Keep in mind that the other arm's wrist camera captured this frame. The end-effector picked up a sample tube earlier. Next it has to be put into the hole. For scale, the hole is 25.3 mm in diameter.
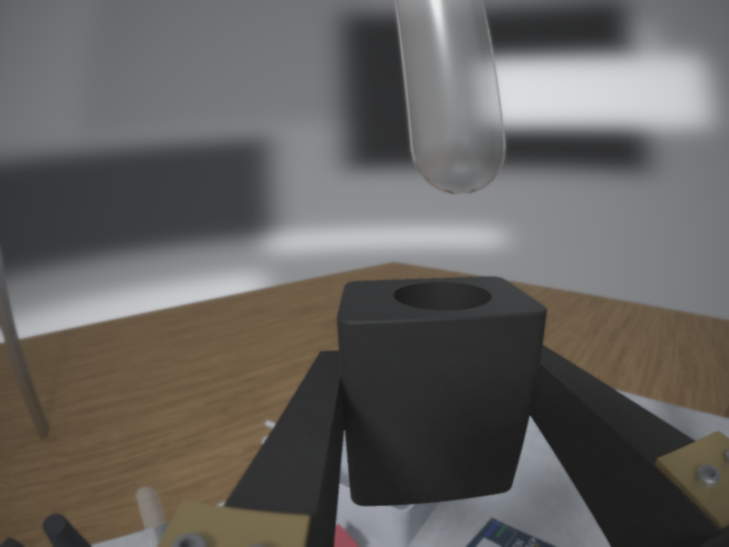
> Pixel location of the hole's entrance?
[442, 294]

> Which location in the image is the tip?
[461, 193]

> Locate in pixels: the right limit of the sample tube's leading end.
[471, 193]

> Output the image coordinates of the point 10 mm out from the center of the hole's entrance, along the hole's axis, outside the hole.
[443, 255]

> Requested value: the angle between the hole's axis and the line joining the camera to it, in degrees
73.7°

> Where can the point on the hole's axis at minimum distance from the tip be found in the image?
[442, 193]

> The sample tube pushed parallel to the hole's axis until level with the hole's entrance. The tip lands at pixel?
[460, 289]

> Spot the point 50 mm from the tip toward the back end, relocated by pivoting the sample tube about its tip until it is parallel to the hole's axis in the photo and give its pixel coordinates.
[450, 16]

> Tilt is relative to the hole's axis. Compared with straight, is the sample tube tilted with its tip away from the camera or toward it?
It's tilted with its tip toward the camera.

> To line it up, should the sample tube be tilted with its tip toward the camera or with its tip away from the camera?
Tilt it 1.7° with its tip away from the camera.

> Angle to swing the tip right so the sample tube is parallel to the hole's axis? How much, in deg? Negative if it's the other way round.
-2.8

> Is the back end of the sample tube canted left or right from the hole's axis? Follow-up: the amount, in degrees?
left, 2.8°

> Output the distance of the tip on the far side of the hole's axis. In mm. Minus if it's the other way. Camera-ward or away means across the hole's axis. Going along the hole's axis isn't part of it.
5.4

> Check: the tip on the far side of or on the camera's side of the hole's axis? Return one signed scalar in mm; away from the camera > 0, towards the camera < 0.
5.4

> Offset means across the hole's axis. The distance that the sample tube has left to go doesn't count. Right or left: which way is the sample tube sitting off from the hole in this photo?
right
